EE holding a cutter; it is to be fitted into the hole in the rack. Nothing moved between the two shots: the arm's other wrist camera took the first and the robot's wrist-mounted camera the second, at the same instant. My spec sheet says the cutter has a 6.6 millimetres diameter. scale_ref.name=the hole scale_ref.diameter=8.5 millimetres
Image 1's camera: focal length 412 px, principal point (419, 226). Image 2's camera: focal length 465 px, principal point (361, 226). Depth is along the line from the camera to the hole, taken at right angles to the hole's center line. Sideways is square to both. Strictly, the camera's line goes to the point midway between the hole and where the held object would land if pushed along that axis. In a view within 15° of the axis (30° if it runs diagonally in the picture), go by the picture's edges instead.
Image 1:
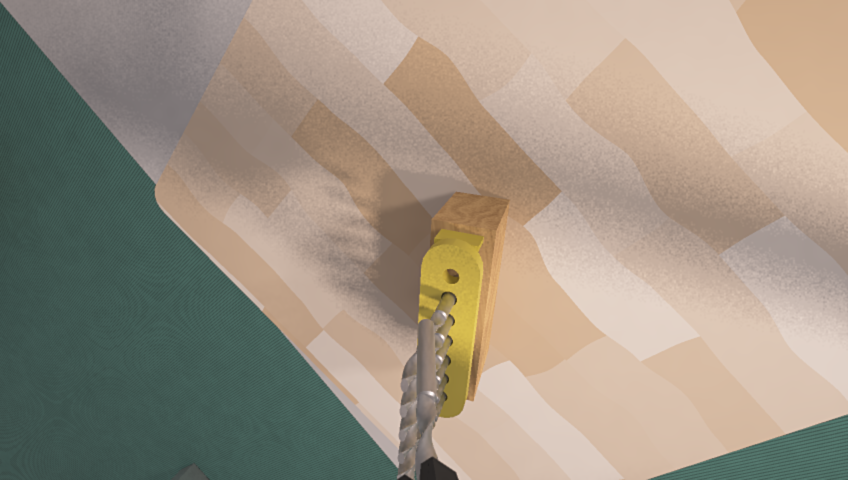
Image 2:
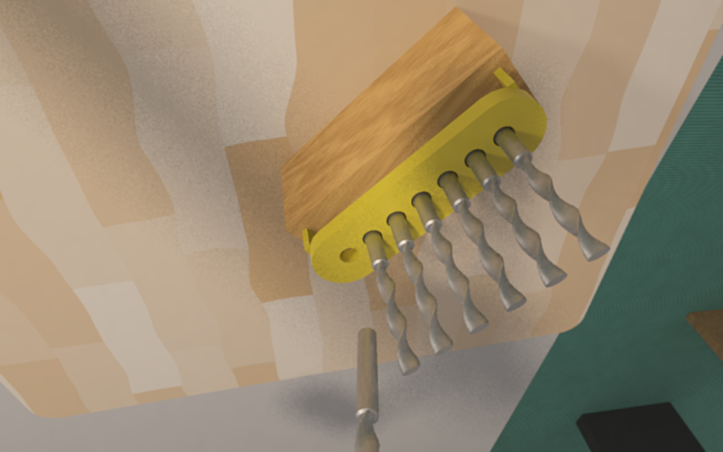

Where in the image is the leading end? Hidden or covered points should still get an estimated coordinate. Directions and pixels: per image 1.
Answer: (426, 324)

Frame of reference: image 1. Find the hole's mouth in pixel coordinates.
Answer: (450, 276)

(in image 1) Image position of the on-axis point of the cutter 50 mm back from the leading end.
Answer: (426, 435)

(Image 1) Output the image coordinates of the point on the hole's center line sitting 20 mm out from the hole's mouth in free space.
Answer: (439, 297)

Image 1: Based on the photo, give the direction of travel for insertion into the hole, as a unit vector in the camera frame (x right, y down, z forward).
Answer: [0.33, -0.36, 0.88]

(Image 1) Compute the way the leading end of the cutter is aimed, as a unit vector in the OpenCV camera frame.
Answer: [0.01, -0.43, 0.90]

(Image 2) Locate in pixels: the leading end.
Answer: (367, 333)

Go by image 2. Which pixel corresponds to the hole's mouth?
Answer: (349, 255)

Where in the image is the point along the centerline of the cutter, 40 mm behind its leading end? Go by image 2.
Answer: (367, 426)

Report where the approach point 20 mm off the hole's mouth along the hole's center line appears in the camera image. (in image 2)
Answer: (357, 291)

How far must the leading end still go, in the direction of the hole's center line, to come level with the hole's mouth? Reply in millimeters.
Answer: 41 mm

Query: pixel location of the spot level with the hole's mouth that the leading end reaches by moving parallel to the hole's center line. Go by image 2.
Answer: (349, 254)

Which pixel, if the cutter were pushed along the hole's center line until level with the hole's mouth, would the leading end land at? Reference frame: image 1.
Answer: (452, 277)

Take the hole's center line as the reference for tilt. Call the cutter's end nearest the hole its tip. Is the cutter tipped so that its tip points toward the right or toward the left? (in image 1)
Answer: Its tip points toward the left.

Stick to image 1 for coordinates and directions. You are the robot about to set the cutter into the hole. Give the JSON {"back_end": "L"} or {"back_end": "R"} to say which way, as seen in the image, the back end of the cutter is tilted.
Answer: {"back_end": "R"}

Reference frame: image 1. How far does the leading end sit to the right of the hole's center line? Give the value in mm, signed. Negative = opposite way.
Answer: 1
